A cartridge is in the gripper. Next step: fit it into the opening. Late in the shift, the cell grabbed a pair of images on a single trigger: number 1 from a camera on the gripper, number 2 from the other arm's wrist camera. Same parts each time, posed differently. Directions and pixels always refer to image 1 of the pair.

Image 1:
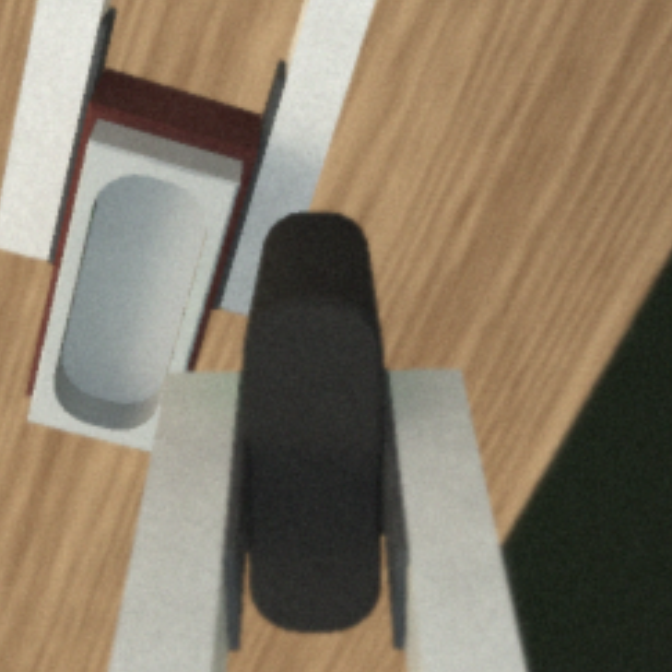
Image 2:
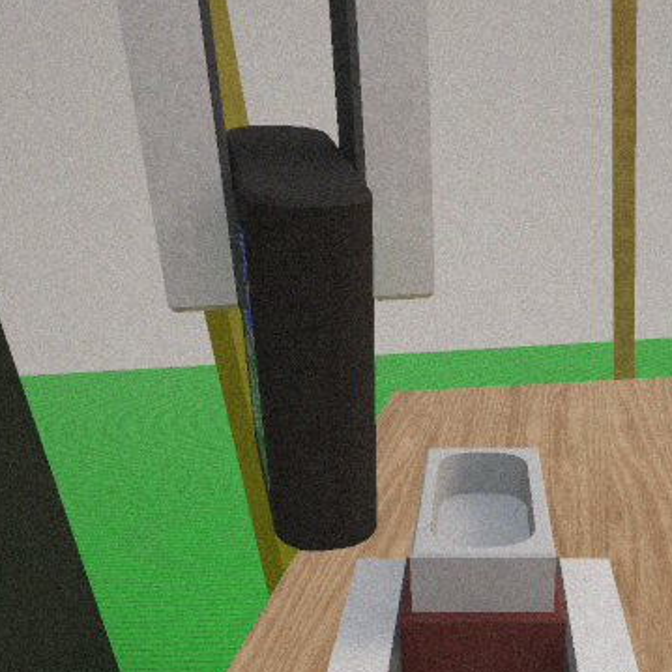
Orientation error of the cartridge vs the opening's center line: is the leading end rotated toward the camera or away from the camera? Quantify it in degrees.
away, 10 deg
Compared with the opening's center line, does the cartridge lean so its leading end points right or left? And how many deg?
right, 2 deg
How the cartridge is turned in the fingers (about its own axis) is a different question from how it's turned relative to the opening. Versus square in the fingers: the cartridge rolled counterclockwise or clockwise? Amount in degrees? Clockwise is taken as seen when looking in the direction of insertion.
0 deg
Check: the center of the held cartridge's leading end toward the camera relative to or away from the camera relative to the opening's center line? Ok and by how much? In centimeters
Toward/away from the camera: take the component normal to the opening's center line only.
0.0 cm
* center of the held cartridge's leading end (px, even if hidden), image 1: (316, 348)
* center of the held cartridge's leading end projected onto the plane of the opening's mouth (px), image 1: (316, 337)

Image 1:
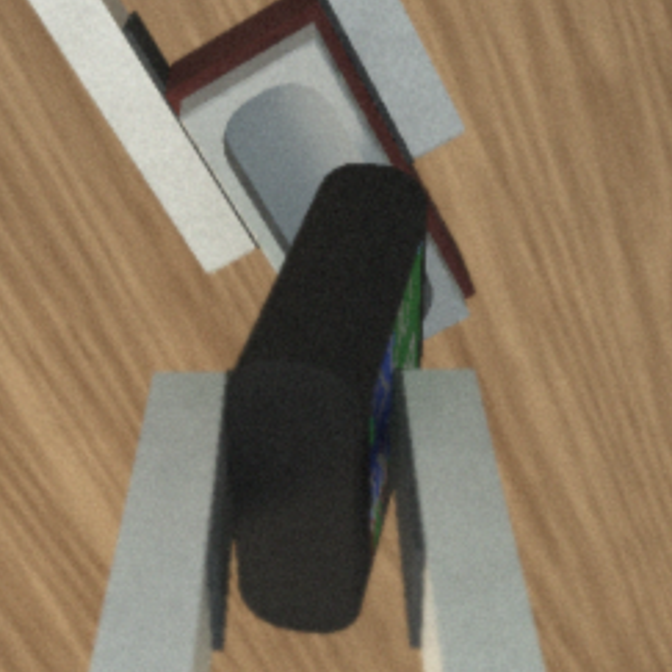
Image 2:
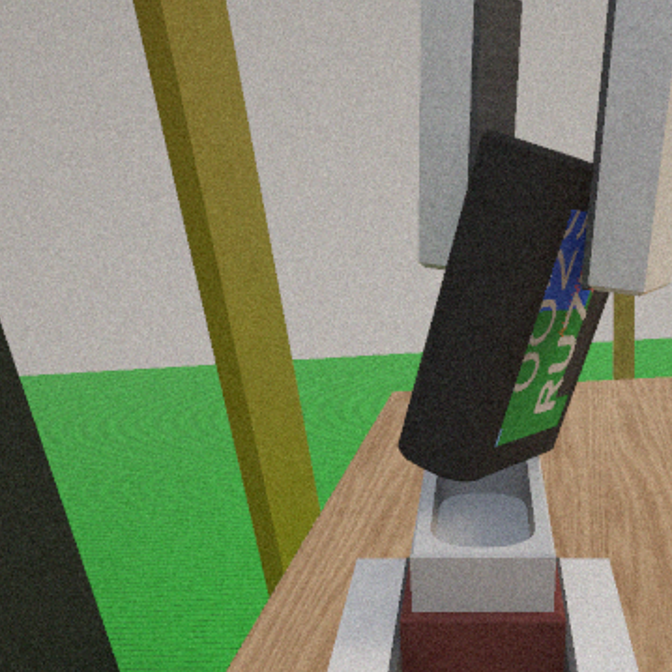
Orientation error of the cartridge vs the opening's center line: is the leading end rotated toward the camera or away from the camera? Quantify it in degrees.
toward, 6 deg
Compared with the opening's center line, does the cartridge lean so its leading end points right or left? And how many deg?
right, 16 deg
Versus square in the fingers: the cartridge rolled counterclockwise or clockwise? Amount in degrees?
counterclockwise, 1 deg
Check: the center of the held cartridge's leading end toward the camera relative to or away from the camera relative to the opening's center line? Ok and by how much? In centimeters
away, 0.8 cm
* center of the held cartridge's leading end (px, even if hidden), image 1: (371, 292)
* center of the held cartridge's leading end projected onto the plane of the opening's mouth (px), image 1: (369, 281)

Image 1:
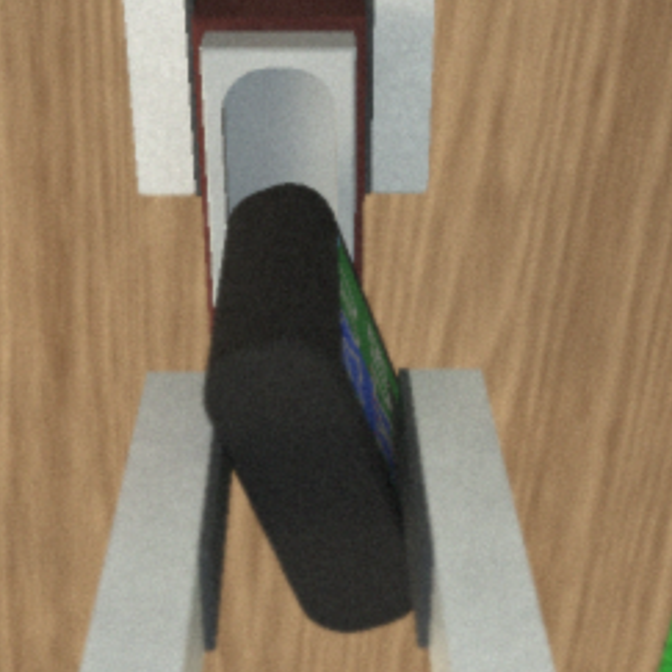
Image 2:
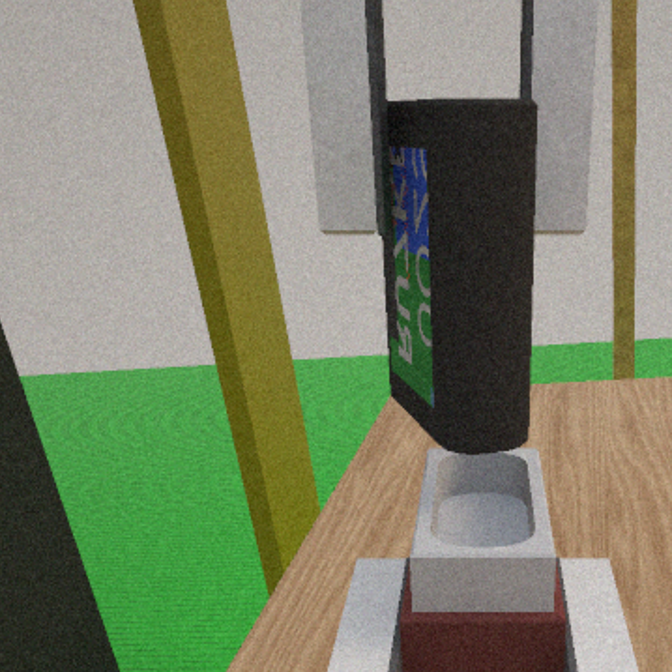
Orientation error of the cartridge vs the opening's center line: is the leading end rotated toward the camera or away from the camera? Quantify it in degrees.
0 deg
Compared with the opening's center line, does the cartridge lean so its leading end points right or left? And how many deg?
0 deg
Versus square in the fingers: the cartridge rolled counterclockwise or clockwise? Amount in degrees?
counterclockwise, 20 deg
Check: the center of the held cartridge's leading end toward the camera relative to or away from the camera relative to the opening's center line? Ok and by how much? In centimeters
away, 1.0 cm
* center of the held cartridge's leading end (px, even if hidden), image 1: (316, 313)
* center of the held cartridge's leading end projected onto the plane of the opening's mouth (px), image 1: (316, 285)

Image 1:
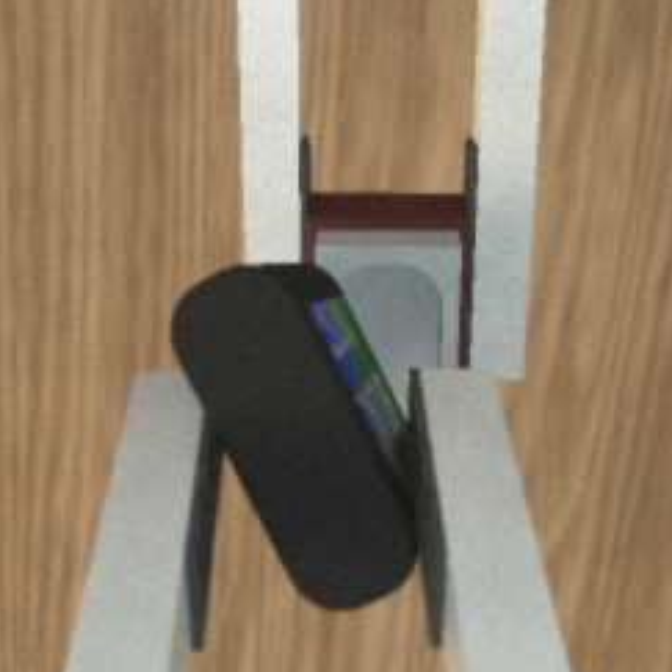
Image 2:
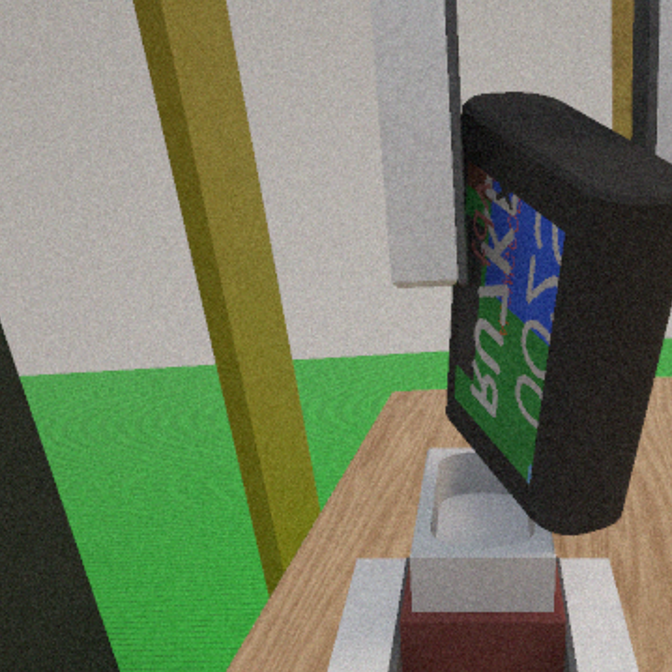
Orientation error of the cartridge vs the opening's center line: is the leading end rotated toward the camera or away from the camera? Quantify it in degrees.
away, 15 deg
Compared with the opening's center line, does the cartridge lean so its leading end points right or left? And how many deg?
right, 4 deg
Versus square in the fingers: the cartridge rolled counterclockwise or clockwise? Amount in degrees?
counterclockwise, 26 deg
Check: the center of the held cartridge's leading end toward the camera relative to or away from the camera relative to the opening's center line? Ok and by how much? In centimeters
toward, 0.2 cm
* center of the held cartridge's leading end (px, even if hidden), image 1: (336, 395)
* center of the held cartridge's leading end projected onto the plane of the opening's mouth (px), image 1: (337, 379)

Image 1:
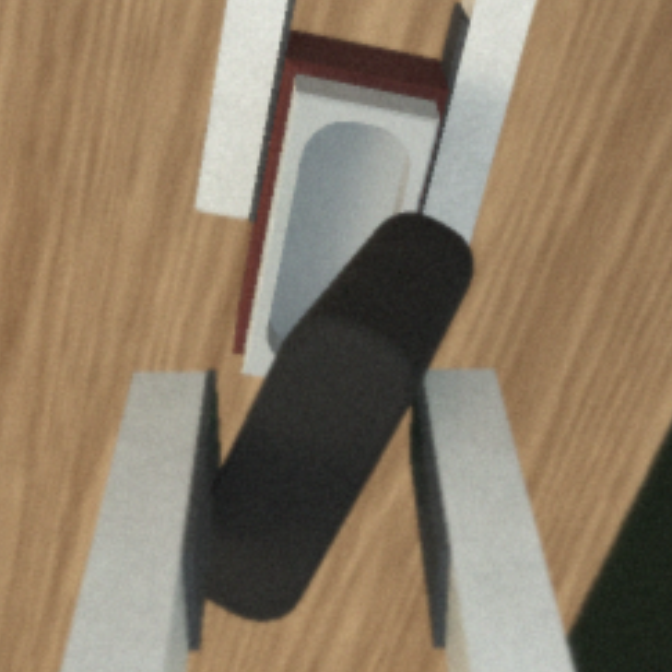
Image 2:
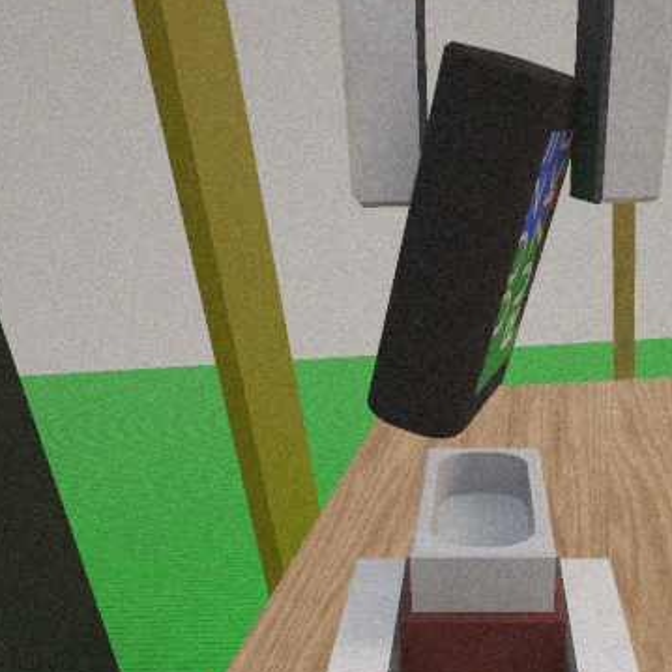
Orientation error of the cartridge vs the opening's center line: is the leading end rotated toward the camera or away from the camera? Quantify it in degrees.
away, 9 deg
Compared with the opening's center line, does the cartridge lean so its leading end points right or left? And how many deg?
right, 14 deg
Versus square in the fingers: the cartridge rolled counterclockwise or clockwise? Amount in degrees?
clockwise, 26 deg
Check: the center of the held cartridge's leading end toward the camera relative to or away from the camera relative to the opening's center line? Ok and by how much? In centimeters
away, 0.6 cm
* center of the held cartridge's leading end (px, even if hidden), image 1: (377, 341)
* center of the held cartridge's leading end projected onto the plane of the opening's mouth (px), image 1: (373, 295)
